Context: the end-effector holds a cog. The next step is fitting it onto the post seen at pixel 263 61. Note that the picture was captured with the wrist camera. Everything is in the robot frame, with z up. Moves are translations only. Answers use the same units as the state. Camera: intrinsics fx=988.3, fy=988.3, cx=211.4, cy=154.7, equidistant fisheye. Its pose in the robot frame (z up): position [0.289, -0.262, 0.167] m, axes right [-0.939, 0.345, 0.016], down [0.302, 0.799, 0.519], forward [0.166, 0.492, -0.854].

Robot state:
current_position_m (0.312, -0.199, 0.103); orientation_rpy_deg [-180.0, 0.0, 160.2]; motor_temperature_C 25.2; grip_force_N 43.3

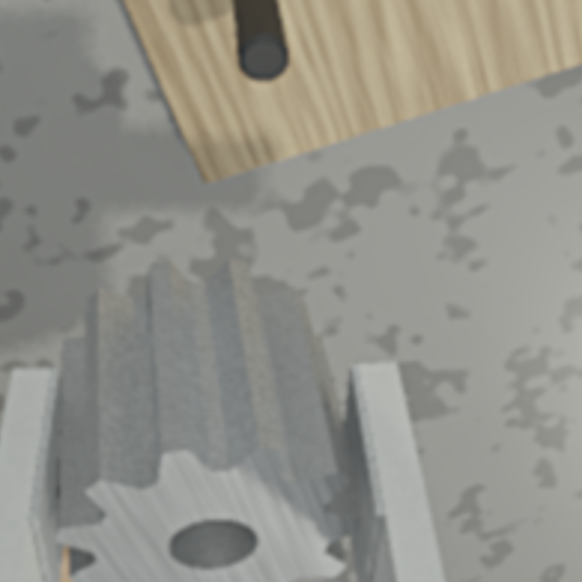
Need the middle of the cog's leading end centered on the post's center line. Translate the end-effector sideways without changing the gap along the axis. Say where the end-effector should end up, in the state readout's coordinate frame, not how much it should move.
(0.299, -0.208, 0.103)
